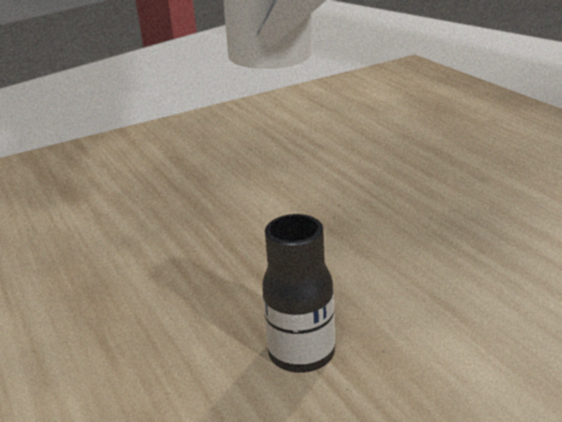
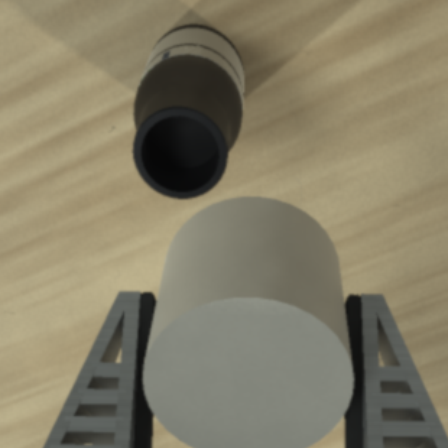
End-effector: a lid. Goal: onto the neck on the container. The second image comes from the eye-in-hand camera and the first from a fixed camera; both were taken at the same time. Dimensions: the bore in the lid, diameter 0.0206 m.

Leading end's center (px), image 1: [269, 55]
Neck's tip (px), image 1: [293, 228]
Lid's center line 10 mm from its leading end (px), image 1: [268, 21]
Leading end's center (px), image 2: [251, 276]
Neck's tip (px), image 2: [180, 155]
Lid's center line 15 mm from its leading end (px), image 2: [249, 338]
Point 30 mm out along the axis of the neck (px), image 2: [166, 224]
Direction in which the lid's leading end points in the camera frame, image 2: [0.04, -0.65, 0.76]
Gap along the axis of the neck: 5.23 cm
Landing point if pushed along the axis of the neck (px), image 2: [253, 140]
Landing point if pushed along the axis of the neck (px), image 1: [280, 206]

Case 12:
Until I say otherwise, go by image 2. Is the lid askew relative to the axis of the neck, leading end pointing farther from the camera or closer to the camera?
Closer

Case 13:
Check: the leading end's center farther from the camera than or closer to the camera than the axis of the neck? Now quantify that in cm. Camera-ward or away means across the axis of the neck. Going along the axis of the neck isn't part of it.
0.48 cm closer

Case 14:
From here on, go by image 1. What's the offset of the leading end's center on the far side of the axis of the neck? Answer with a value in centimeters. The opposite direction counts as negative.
+1.42

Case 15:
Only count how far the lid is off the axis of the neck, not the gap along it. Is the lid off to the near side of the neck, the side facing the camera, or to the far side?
far
